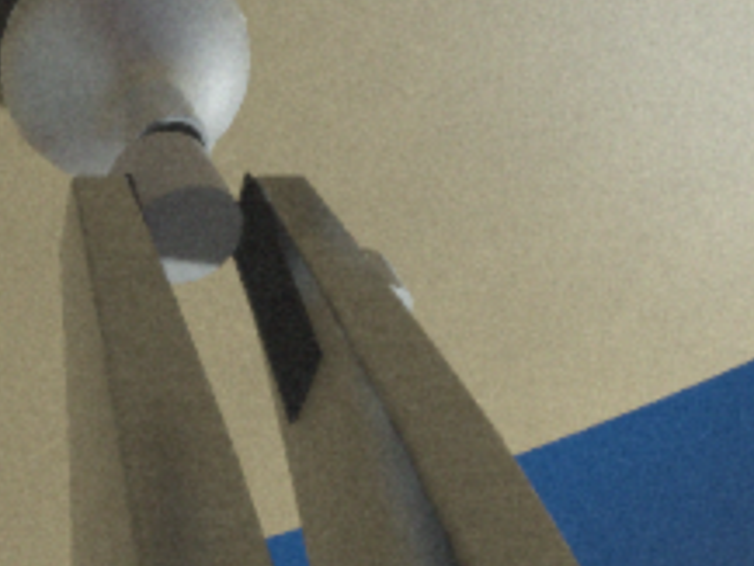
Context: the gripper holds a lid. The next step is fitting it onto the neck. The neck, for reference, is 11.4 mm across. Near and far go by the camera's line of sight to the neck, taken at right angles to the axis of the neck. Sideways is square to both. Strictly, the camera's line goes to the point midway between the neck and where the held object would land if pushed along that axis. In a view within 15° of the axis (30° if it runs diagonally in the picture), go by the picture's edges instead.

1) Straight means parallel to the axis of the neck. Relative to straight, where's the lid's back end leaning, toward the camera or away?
It's leaning away from the camera.
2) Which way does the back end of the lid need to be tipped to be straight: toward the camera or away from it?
The back end needs to be tipped toward the camera.
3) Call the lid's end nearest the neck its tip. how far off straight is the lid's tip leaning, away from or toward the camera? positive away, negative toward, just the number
-5°
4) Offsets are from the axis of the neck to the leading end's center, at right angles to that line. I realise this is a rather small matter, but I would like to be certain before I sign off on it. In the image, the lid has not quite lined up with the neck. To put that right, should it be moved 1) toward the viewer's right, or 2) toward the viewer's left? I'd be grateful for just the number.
1
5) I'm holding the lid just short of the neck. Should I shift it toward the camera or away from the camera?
I should shift it toward the camera.
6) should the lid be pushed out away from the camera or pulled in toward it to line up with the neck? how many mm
pulled in toward the camera, 2.3 mm
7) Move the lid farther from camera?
No
